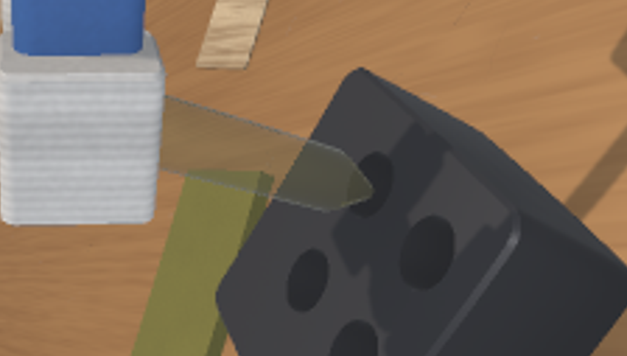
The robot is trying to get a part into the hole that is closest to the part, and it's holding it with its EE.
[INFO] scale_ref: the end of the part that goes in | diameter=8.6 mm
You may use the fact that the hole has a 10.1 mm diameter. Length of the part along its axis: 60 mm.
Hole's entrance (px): [369, 184]
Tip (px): [367, 191]
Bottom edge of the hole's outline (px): [356, 217]
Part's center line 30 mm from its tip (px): [201, 143]
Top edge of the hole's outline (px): [382, 152]
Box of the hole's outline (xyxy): [346, 151, 393, 218]
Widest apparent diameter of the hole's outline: 70 px
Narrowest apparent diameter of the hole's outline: 42 px
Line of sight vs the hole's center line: 52.2°
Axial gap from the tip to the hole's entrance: 1.7 mm
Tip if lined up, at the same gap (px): [361, 181]
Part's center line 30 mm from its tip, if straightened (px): [190, 117]
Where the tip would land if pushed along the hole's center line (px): [375, 194]

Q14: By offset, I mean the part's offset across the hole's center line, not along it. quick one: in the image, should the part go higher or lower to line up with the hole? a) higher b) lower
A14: a

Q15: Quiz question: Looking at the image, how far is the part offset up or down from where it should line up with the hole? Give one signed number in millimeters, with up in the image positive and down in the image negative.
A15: -0.9 mm

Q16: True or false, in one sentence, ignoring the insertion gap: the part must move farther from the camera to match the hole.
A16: True, it must move farther from the camera.

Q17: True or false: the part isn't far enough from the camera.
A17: True

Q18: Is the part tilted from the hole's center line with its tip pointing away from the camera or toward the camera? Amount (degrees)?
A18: Away, 8.9°

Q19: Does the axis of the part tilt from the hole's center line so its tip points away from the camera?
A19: Yes
